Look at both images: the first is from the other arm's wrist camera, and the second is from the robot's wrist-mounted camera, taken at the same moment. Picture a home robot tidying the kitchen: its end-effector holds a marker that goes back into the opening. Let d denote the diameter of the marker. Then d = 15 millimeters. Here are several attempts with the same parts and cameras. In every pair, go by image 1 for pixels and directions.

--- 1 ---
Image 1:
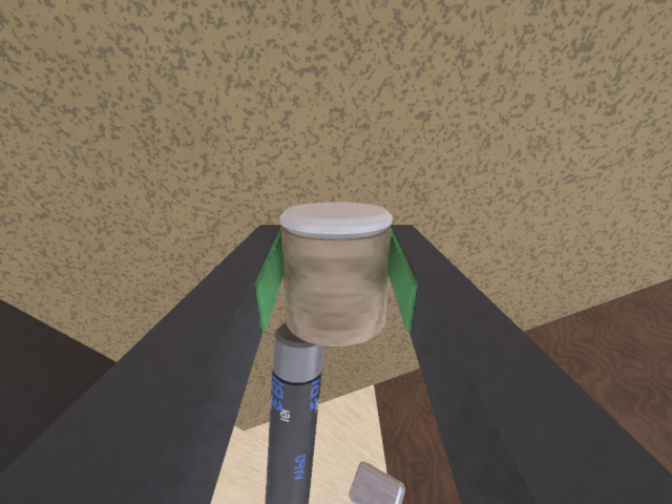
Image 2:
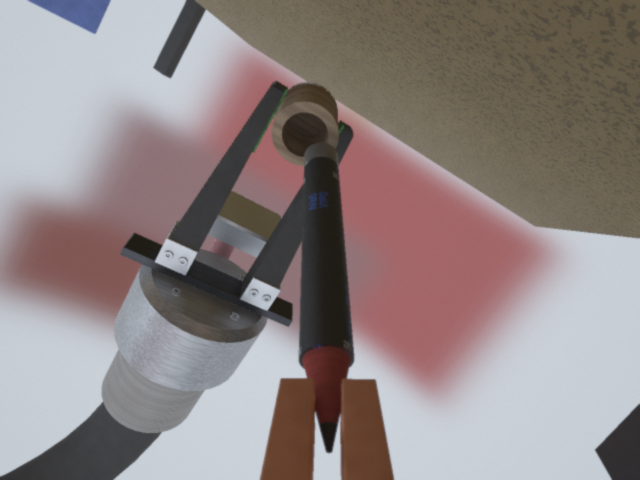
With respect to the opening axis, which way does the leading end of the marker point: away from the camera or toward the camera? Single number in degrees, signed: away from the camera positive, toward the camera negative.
5
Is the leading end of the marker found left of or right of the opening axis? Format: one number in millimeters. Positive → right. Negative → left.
-10.7
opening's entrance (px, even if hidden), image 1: (335, 316)

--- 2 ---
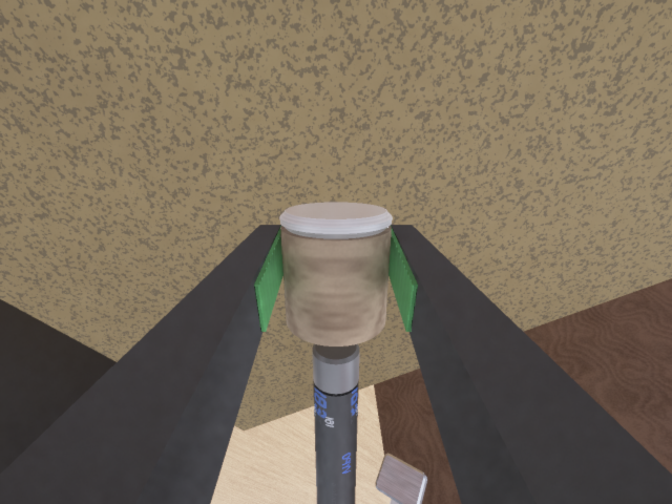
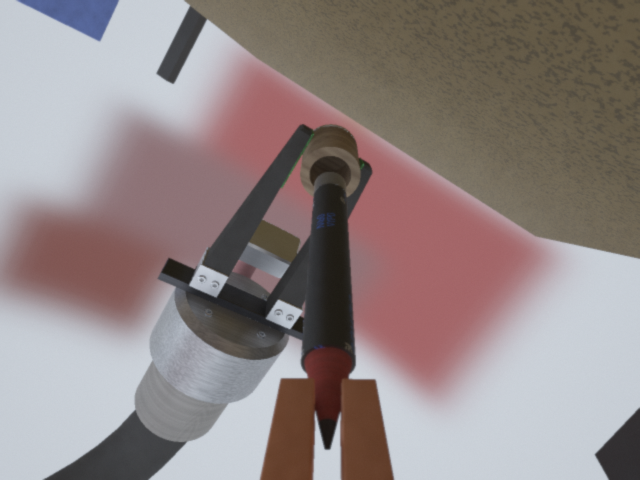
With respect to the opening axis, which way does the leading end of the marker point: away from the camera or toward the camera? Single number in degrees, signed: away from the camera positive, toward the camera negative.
0
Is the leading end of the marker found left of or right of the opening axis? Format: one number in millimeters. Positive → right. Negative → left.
0.0
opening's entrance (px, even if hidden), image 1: (335, 316)

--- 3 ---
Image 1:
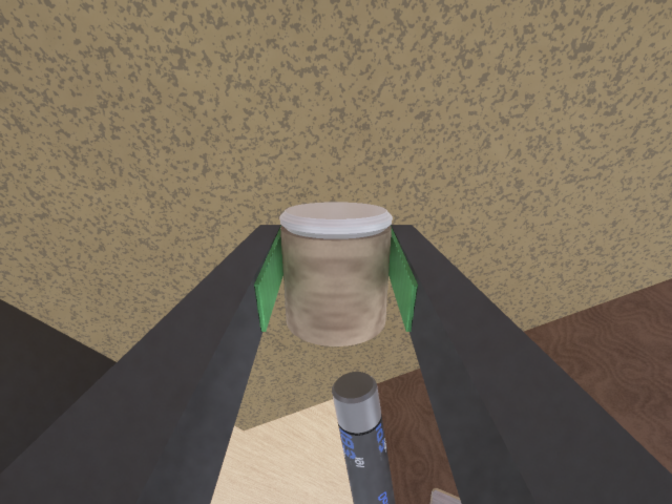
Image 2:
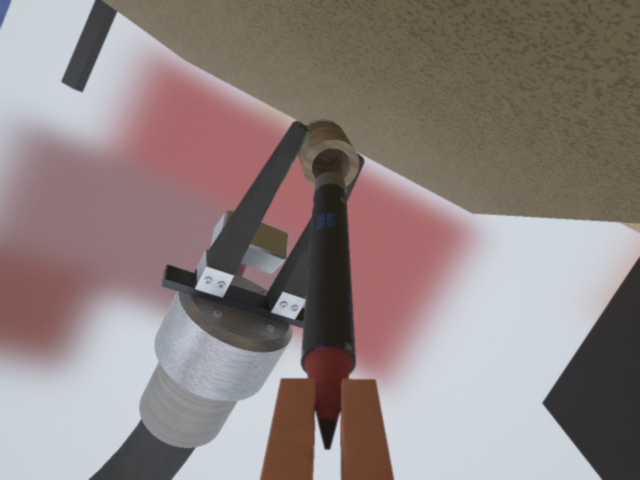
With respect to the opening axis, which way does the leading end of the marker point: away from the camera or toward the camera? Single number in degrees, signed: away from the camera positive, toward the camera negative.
5
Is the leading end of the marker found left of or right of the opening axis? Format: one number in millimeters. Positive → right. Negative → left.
5.8
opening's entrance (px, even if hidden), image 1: (335, 316)

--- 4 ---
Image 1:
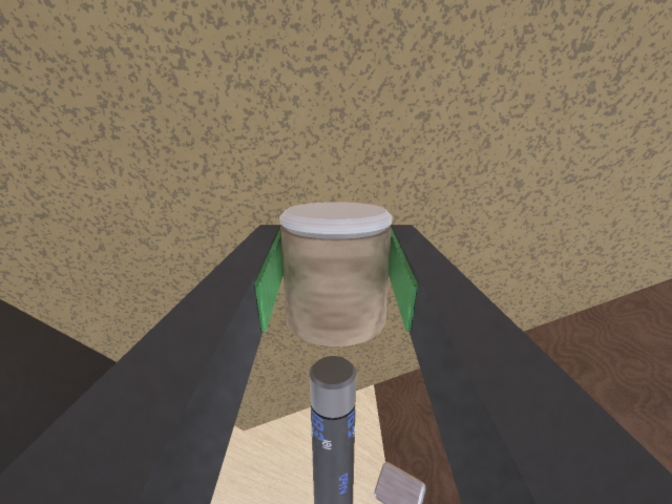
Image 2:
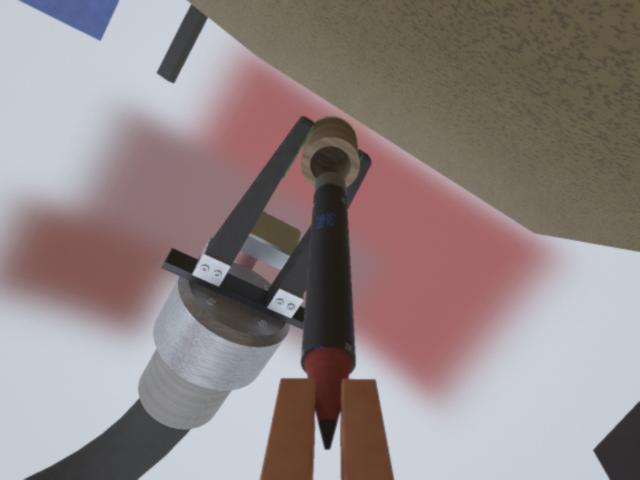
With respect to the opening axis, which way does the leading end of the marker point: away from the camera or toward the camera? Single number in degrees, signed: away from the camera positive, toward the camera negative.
0
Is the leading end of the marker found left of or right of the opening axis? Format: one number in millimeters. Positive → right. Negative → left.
-1.0
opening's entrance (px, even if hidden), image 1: (335, 316)
